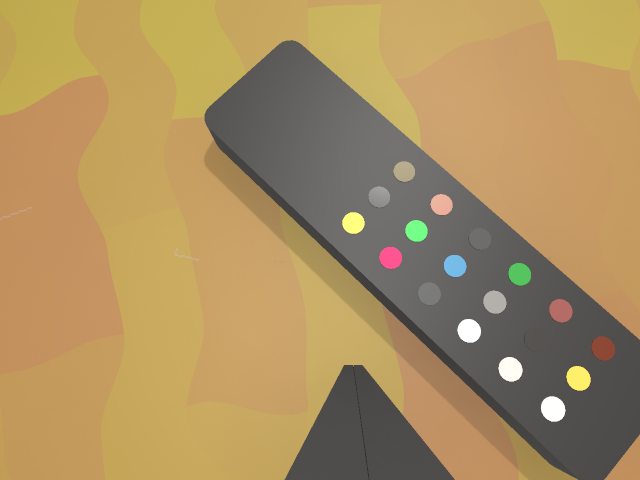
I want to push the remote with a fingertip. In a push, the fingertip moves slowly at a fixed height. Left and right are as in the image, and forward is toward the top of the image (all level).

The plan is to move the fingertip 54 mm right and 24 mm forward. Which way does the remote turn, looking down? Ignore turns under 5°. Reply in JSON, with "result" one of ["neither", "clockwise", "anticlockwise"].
{"result": "anticlockwise"}

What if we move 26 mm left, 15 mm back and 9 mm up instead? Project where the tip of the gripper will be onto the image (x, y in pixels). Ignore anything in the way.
(267, 434)
